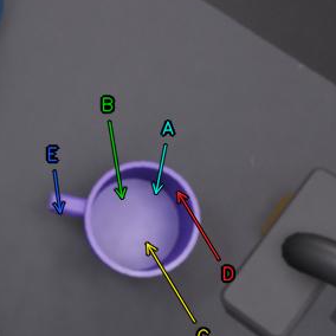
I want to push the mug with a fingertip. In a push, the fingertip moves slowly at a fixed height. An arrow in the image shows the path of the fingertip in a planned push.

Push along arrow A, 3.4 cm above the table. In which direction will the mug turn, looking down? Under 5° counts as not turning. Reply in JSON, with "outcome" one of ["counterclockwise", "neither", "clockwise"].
{"outcome": "clockwise"}

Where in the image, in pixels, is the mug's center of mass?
(129, 220)

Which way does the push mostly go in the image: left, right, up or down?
down
